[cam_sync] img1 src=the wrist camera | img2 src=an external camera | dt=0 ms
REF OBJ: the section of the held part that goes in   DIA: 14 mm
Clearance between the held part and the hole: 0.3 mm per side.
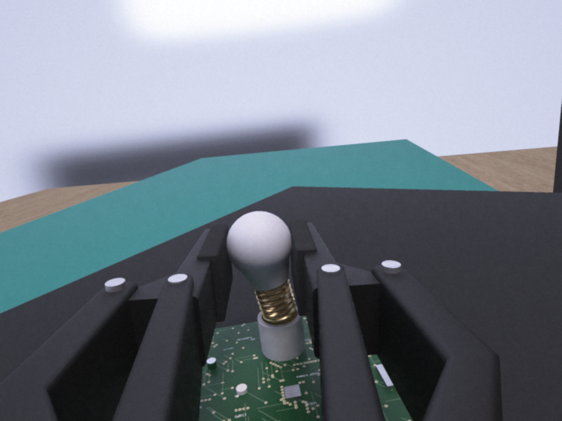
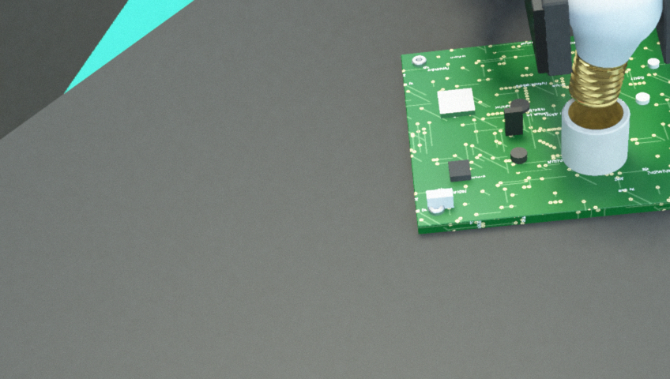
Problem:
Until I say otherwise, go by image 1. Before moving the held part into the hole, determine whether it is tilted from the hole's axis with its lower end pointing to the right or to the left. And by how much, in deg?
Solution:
right, 8 deg
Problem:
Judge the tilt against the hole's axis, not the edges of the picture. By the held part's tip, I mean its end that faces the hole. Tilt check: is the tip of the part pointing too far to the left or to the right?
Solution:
right
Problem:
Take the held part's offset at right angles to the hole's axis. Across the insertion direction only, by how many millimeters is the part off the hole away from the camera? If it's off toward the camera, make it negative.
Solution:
-4.1 mm
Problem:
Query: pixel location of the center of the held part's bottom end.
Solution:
x=279, y=312
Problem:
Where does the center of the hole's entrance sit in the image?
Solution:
x=279, y=314
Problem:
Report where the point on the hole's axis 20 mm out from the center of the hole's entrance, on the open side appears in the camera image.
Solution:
x=273, y=268
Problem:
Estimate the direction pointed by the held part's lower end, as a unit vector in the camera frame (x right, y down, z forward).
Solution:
[0.25, 0.93, 0.26]
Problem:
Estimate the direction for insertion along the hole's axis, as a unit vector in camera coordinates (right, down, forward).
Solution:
[0.11, 0.96, 0.26]
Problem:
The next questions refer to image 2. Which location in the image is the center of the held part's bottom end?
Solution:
x=593, y=92
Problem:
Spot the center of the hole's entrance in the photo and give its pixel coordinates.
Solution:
x=595, y=112
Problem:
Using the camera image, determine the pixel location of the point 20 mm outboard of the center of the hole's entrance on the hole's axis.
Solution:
x=598, y=52
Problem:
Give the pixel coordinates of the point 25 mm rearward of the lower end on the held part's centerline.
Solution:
x=610, y=16
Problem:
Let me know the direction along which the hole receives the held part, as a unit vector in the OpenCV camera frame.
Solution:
[0.12, 0.72, 0.68]
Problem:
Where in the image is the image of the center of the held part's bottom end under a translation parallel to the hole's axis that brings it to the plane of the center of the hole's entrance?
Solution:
x=593, y=102
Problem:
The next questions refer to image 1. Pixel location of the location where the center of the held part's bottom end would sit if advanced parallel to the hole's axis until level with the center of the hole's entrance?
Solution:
x=280, y=319
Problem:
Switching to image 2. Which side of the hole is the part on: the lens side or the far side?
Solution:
the far side
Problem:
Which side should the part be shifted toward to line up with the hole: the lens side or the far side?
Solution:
the lens side
